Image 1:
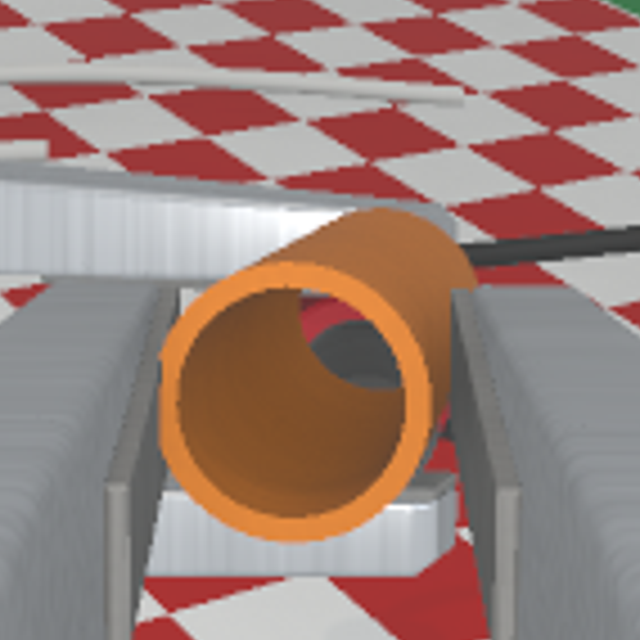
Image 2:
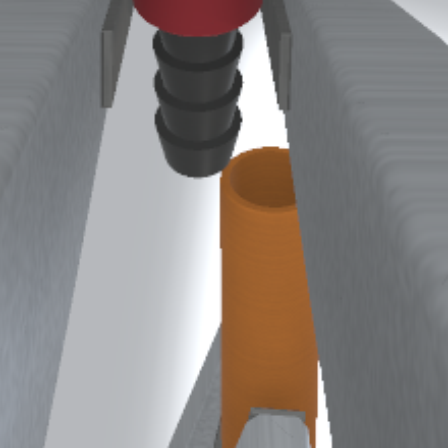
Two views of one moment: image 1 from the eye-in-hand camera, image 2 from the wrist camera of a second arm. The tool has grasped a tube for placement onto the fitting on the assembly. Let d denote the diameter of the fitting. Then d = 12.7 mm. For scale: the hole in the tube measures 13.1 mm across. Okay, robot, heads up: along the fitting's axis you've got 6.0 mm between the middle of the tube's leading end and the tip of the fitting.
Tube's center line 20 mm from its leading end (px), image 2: [271, 283]
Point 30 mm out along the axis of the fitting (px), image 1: [376, 509]
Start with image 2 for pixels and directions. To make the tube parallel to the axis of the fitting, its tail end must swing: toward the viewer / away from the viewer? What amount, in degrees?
Away, 7 degrees
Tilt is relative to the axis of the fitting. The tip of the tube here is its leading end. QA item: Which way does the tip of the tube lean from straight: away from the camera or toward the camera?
The tip leans 7° away from the camera.
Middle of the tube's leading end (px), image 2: [272, 178]
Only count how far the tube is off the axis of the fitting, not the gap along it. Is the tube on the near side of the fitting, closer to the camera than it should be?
No
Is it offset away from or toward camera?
Away
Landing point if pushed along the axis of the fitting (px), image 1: [379, 299]
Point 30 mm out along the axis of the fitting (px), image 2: [198, 293]
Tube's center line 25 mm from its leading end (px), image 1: [345, 344]
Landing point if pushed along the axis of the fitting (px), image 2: [273, 148]
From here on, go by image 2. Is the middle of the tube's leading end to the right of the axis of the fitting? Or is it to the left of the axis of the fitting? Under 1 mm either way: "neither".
Right
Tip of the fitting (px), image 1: [366, 435]
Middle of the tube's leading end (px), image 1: [381, 307]
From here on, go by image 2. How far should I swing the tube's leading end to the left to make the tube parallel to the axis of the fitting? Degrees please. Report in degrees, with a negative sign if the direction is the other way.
-1
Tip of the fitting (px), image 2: [198, 152]
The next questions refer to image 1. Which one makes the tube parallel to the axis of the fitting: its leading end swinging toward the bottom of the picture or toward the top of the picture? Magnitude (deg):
Up, 1 degree
